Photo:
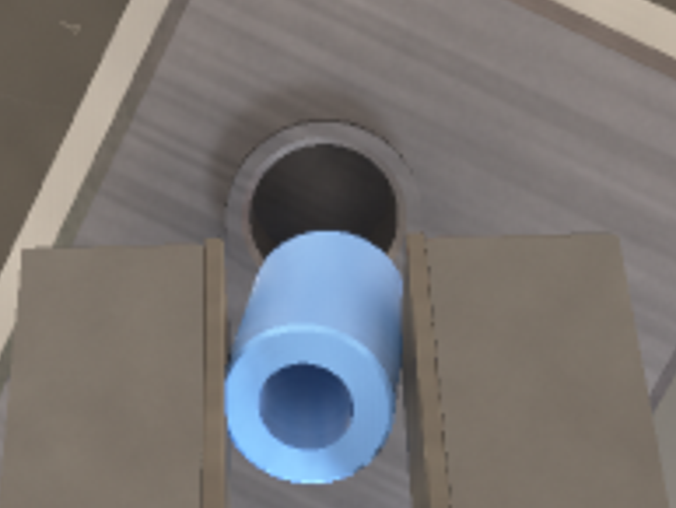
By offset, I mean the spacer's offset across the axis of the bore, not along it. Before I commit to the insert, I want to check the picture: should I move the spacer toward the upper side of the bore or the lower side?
Move it toward the upper side in the picture.
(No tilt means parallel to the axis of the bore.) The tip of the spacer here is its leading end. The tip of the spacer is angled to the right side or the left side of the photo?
It is angled to the right side.
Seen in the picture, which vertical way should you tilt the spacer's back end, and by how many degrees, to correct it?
Up, 9°
